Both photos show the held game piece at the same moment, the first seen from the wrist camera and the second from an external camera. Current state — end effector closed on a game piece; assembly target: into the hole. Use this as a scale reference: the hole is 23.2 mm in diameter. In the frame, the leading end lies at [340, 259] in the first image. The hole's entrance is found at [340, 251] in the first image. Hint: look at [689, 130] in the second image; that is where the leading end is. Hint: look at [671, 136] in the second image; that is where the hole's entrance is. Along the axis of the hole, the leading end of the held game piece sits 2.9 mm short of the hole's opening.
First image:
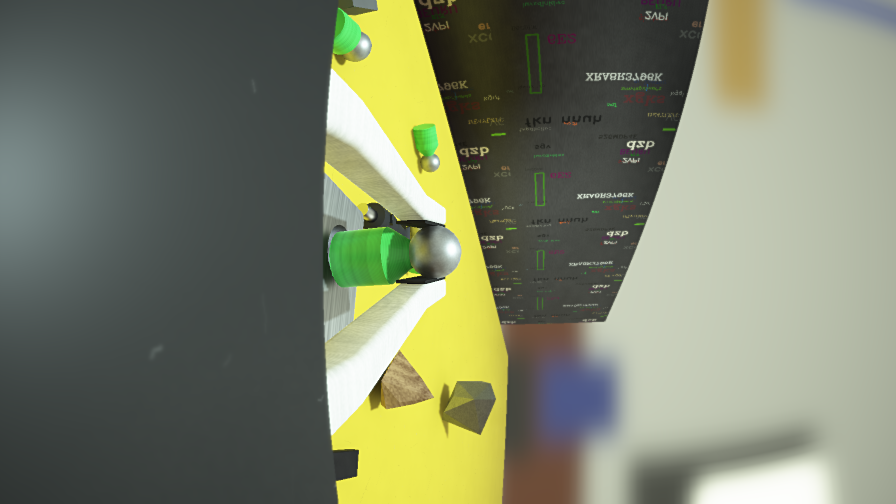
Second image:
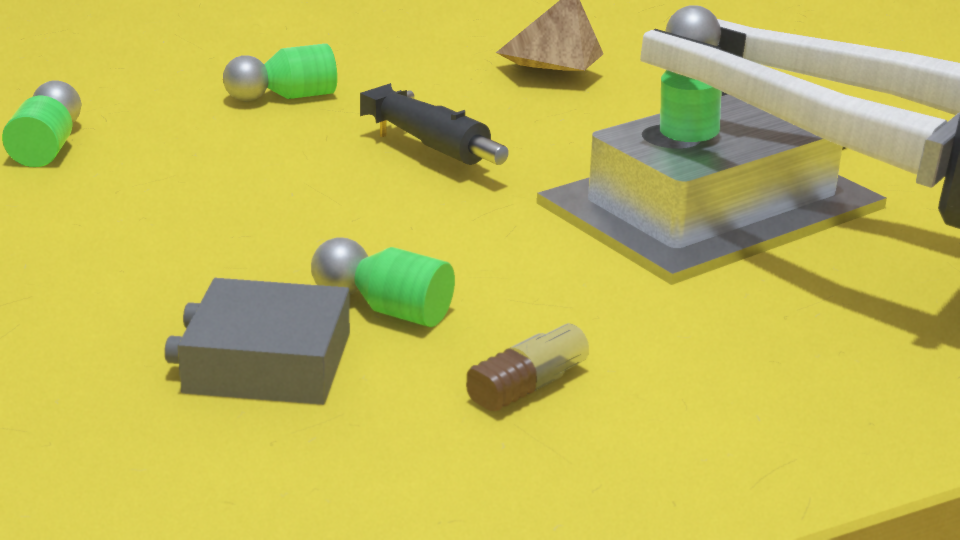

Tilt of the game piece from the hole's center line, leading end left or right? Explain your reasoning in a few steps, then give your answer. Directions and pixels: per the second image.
Leading end at [689, 130]
30 mm back along its center line: [692, 56]
If it were straight, that would be at [697, 56]
The difference has a component of 4.8 px left
At about 2.69 px/mm, that's 4.8 / 2.69 = 1.8 mm
Its rear end leans asin(1.8 / 30) = 3° that way, so its leading end points right
Final answer: Right
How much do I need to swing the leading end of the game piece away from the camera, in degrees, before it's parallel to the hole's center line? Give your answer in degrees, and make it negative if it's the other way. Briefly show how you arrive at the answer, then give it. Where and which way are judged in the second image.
If it were straight, the game piece would be seen about 67° from end-on
It's seen about 66° from end-on
Its rear end leans 67 - 66 = 1° towards the camera, so its leading end points away from the camera
Final answer: -1
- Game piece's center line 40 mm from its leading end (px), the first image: [436, 251]
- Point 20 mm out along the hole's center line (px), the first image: [384, 250]
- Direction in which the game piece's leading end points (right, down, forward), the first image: [-0.98, 0.08, 0.16]
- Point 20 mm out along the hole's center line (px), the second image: [676, 87]
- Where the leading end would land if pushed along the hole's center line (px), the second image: [688, 137]
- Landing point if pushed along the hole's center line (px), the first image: [334, 259]
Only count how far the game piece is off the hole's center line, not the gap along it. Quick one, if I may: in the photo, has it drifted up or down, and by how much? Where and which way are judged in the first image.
Down, 3.2 mm
